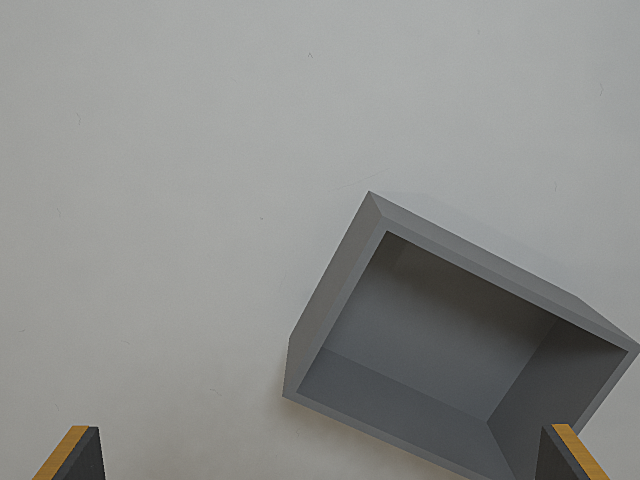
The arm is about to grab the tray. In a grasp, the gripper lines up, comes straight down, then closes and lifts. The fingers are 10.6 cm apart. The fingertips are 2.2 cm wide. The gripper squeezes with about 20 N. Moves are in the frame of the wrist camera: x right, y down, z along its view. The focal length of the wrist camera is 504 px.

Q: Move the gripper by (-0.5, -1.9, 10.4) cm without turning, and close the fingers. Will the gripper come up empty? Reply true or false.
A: false

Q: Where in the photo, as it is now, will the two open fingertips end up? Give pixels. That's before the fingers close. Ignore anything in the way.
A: (191, 320) and (425, 319)

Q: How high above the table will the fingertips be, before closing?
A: 1.5 cm

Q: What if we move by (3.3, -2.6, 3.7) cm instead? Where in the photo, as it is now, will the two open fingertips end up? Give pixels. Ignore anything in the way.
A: (256, 331) and (589, 330)
